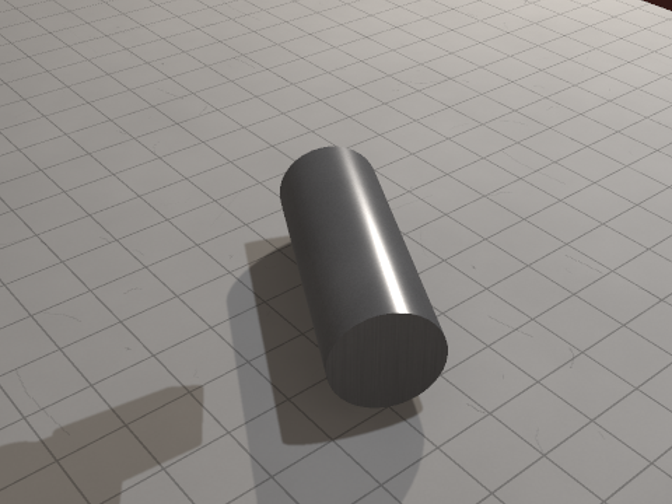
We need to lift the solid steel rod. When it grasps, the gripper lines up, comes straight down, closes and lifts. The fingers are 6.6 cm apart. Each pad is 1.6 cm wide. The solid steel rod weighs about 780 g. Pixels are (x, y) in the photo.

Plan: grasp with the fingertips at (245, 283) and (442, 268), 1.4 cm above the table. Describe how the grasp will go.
It's held firmly, and lifts cleanly.
